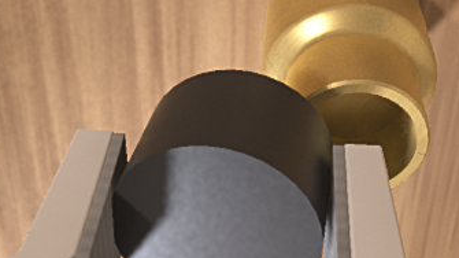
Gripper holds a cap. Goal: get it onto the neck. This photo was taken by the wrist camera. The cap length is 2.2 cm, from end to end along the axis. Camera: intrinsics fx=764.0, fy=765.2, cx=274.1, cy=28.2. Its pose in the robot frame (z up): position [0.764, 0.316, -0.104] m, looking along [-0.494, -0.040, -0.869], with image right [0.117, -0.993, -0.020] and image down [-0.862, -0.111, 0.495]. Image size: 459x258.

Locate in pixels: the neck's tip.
[356, 142]

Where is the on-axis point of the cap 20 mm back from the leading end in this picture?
[217, 225]

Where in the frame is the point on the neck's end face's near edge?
[358, 83]

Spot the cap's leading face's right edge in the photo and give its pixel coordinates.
[333, 155]

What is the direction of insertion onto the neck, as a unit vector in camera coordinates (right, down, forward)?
[0.02, -0.49, 0.87]

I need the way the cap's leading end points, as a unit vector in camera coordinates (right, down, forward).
[0.14, -0.47, 0.87]

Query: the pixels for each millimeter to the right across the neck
5.1

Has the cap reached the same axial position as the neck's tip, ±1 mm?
no

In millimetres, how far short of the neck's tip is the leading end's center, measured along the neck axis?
9.3 mm

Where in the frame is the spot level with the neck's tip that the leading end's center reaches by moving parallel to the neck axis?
[242, 118]

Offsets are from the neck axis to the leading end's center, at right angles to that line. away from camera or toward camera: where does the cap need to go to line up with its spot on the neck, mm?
away from camera, 6.0 mm

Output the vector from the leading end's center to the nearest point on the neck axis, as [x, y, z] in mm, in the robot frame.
[-2.8, -22.7, 0.0]

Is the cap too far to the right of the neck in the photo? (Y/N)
N

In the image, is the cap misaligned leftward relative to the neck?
Yes

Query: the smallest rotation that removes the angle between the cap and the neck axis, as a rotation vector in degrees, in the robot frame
[7, -1, 0]

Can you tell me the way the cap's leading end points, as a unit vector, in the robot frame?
[-0.01, -0.12, -0.99]

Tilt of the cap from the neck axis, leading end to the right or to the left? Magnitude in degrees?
right, 7°

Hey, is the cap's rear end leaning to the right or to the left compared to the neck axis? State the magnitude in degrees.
left, 7°

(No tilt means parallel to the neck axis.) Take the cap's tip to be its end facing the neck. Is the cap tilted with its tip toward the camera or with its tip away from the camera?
It's tilted 2° with its tip away from the camera.
